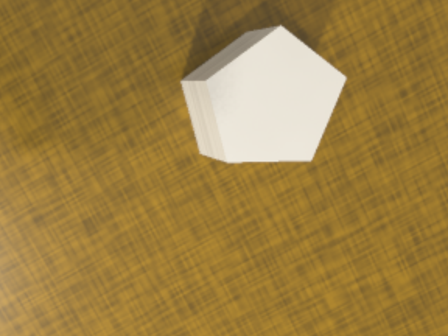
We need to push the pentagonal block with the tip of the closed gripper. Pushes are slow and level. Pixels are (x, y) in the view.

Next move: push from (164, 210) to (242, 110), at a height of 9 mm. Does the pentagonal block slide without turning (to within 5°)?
Yes.
